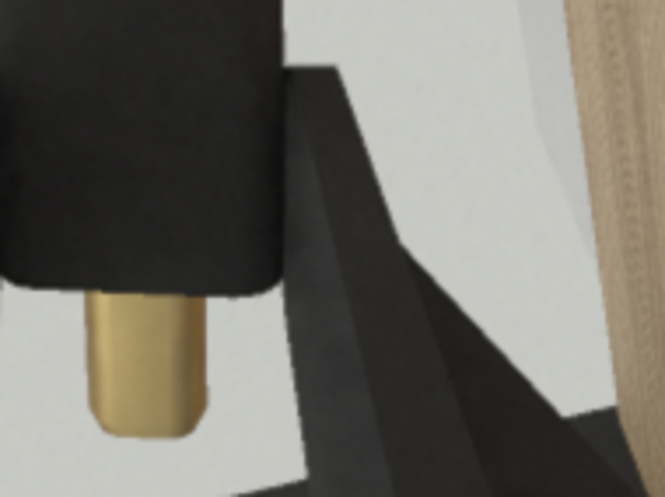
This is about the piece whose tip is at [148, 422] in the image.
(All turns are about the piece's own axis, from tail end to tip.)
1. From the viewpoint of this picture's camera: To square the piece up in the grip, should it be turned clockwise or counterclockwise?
counterclockwise

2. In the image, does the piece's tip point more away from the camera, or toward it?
away

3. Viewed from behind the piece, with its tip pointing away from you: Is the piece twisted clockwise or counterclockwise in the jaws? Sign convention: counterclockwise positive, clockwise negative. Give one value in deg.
-8

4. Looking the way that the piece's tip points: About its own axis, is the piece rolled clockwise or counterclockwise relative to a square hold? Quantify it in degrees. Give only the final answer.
8 degrees clockwise
